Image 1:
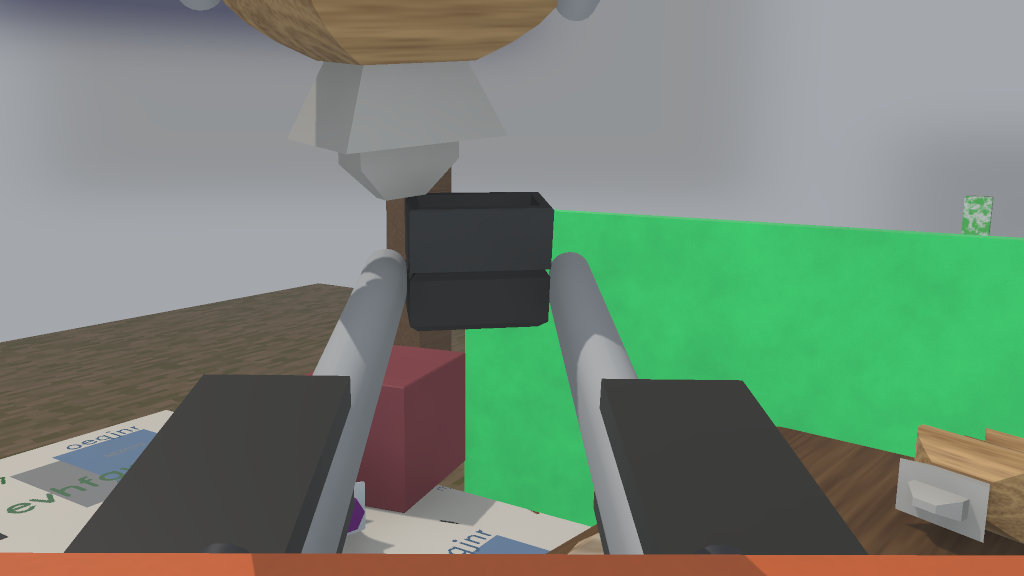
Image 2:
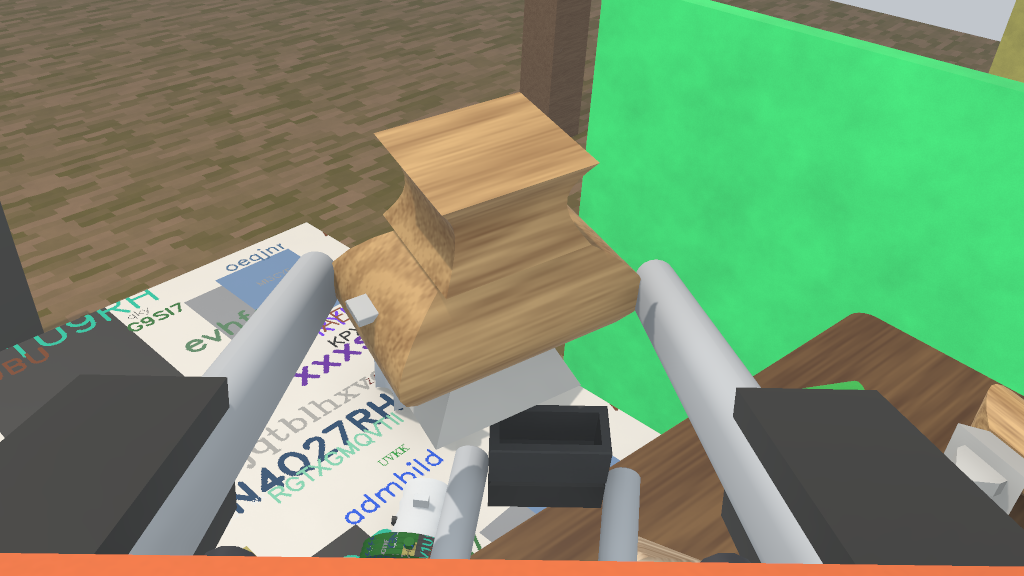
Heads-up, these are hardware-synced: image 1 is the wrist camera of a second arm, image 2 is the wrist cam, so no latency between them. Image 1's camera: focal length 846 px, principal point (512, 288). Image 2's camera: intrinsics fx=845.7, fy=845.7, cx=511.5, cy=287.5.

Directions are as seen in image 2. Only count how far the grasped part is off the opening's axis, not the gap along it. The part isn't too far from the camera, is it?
Yes, it is.
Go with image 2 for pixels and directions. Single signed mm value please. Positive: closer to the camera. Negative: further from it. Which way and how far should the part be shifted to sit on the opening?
2
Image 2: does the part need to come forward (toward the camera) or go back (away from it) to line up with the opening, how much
forward, 2 mm
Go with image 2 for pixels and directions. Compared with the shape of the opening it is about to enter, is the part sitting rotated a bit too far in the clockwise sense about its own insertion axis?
No
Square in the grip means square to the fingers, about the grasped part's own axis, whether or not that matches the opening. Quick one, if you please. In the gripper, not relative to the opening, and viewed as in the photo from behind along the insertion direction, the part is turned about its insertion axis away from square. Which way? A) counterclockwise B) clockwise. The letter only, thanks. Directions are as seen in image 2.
A
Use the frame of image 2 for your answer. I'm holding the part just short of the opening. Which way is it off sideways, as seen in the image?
Left.
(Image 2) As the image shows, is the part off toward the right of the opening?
No
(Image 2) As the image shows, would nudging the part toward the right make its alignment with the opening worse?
No
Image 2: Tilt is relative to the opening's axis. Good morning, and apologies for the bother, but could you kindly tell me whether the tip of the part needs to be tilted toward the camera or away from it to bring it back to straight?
Away
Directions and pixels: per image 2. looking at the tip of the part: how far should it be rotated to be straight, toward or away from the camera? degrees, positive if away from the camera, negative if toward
+2°
